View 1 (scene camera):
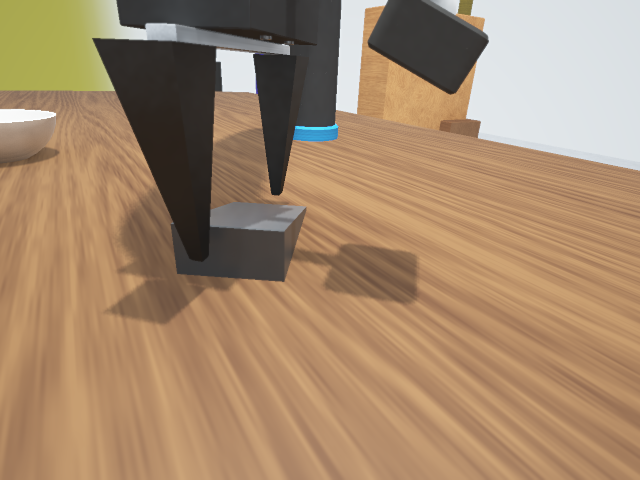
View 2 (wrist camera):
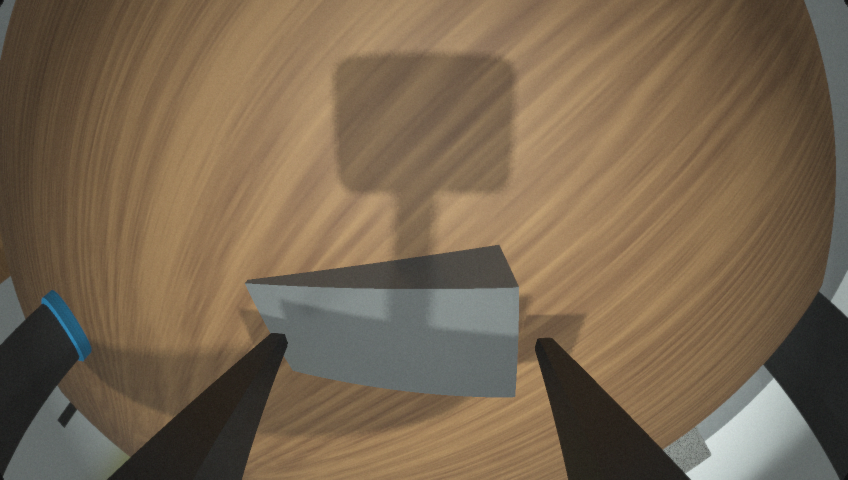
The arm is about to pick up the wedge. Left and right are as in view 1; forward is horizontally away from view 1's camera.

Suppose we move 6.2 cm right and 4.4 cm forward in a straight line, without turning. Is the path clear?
No
